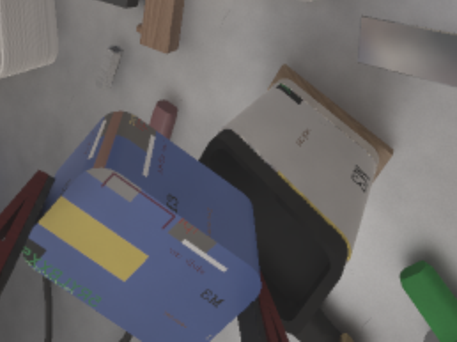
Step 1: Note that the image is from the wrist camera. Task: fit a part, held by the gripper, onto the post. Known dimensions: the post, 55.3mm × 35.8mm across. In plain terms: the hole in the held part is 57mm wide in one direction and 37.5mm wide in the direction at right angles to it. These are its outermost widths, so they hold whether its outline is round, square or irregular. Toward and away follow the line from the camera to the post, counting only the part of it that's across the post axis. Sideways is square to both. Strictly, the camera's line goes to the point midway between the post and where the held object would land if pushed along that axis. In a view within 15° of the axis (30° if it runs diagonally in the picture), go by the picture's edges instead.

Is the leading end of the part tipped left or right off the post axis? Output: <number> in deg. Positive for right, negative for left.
-32
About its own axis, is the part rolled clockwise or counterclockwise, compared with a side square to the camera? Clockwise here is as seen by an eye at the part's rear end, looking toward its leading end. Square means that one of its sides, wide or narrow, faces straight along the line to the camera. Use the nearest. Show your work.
Across its leading end, its midline runs from (79, 144) to (223, 245)
Square to the camera, that would run from (64, 179) to (242, 212)
So it's rolled about 29° clockwise
Answer: clockwise
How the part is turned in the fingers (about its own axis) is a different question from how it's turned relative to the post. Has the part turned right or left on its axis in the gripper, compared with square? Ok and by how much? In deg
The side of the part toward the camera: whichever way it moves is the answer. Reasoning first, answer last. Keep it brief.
Across its leading end, its midline runs from (79, 144) to (223, 245)
Square in the fingers, that would run from (70, 157) to (234, 233)
So it's rolled about 12° right
Answer: 12 degrees right
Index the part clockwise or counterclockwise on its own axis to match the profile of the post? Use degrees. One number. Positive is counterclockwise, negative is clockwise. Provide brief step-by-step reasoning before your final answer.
Across its leading end, its midline runs from (79, 144) to (223, 245)
Matched to the post, that would run from (70, 157) to (234, 233)
So it's rolled about 12° clockwise
Answer: 12
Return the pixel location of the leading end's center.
(153, 195)
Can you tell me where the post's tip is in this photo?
(251, 229)
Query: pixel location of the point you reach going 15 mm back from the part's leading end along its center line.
(145, 240)
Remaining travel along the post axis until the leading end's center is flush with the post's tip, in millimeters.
25.1 mm
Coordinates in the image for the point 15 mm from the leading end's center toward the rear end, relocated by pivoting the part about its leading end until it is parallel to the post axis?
(122, 222)
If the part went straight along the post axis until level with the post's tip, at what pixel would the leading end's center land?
(193, 161)
